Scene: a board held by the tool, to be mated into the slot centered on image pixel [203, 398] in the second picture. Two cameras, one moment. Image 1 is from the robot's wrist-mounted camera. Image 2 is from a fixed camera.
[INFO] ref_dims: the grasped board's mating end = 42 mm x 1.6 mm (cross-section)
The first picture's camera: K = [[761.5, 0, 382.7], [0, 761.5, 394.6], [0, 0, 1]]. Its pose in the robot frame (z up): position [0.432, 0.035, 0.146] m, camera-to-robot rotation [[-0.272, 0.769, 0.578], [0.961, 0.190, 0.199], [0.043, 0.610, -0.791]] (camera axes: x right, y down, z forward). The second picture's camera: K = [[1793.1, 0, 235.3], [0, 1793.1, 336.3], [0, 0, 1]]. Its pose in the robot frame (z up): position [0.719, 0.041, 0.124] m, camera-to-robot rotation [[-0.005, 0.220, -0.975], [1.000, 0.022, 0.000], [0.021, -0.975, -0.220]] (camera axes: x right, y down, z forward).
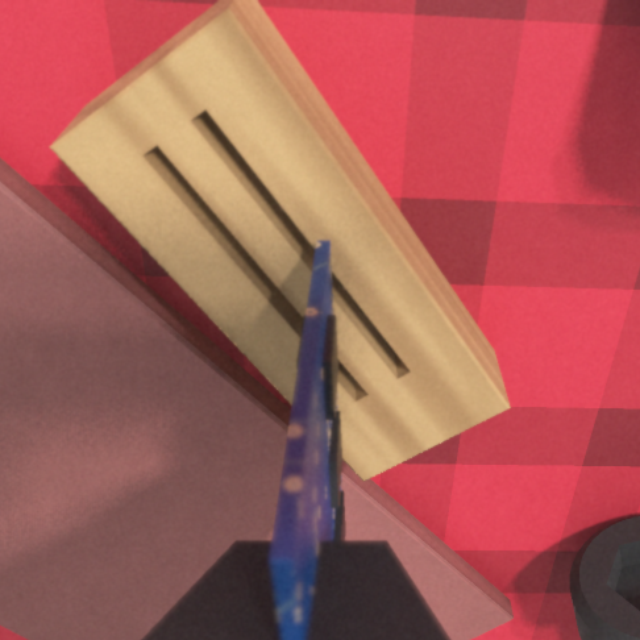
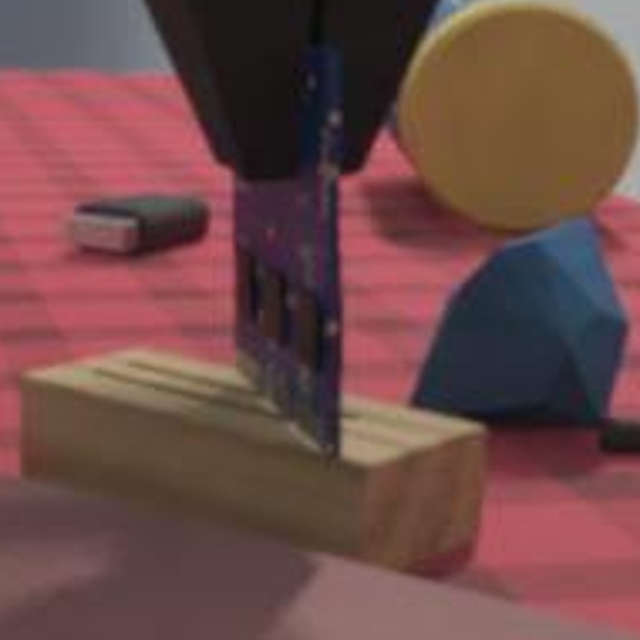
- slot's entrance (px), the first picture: (268, 288)
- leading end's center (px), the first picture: (331, 380)
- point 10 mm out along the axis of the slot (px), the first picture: (261, 331)
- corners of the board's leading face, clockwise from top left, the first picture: (317, 241), (330, 241), (342, 488), (331, 488)
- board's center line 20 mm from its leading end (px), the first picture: (321, 484)
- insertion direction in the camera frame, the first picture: [-0.04, -0.61, 0.79]
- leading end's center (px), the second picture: (284, 411)
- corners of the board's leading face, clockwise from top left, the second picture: (235, 372), (246, 371), (341, 456), (328, 458)
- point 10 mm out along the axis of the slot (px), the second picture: (204, 327)
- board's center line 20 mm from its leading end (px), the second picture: (282, 261)
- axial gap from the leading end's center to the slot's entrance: 1.4 mm
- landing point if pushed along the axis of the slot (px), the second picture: (283, 421)
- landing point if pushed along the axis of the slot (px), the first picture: (331, 374)
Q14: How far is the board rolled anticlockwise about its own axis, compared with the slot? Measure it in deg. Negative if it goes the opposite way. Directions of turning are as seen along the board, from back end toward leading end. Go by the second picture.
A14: -33
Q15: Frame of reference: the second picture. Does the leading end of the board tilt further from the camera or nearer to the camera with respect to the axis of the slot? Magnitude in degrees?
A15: 1° further
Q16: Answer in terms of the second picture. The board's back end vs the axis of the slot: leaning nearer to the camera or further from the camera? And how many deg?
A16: 1° nearer
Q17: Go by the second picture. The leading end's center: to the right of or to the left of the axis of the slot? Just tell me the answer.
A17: right
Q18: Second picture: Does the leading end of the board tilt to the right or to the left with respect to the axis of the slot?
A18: right
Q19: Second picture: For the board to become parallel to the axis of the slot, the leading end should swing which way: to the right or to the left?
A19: left
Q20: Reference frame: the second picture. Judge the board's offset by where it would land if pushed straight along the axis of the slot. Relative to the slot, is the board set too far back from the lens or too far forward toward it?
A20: Too far forward toward the lens, 11.0 mm.
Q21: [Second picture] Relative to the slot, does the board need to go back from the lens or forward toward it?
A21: Back from the lens, 11.0 mm.
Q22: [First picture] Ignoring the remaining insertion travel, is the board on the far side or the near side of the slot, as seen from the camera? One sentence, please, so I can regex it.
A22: It is on the far side.
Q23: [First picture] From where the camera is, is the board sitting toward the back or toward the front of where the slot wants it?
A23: back
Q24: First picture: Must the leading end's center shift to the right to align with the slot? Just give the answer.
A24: no
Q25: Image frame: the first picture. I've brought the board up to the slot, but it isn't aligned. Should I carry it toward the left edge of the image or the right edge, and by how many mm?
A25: The left edge, 9.1 mm
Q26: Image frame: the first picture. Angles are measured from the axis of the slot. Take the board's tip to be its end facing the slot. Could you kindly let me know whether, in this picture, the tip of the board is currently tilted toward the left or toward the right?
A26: The tip is tilted toward the right.
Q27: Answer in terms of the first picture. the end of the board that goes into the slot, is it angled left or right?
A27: right
